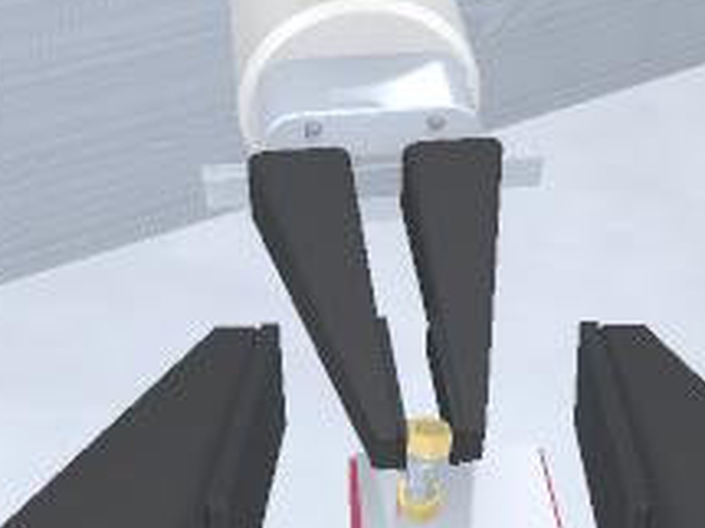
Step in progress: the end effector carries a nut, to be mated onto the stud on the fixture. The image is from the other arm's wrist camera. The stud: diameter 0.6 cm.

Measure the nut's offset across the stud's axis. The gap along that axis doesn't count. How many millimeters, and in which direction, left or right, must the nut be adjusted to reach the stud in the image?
1.2 mm, left

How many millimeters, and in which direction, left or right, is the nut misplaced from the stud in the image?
1.2 mm, right

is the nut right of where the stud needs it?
yes

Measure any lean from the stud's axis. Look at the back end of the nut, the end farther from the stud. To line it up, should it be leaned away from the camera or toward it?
Toward it

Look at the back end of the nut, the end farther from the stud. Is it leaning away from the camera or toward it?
Away
